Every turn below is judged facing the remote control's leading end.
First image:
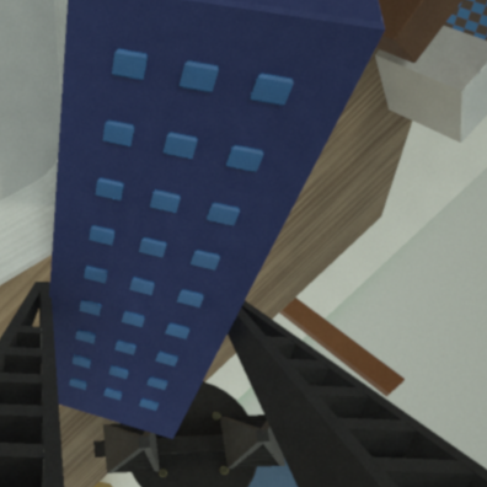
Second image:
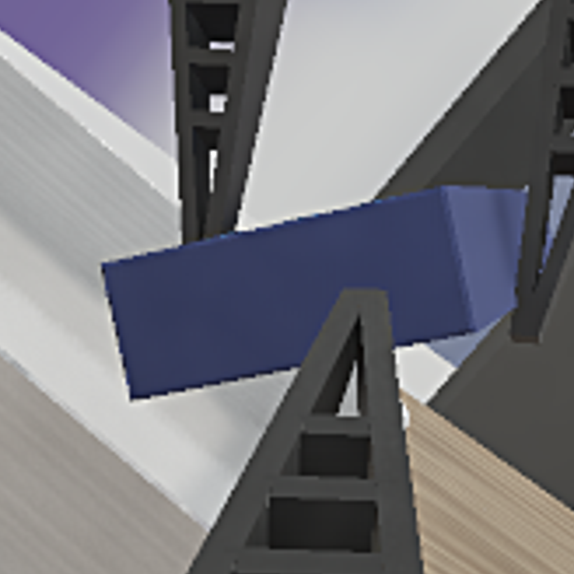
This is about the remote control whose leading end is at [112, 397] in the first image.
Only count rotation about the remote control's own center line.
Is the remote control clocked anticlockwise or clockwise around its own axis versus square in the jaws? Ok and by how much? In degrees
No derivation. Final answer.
17° anticlockwise
